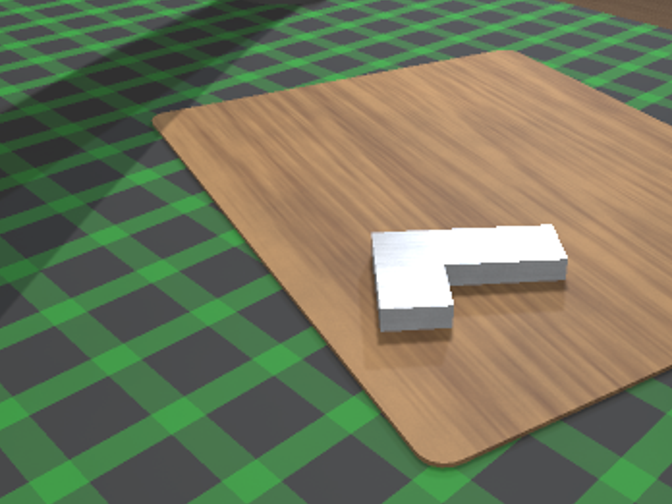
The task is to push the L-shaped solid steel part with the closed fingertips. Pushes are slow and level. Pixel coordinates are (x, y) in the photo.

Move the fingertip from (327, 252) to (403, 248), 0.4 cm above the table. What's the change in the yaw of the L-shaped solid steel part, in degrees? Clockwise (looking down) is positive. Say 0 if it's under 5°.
18
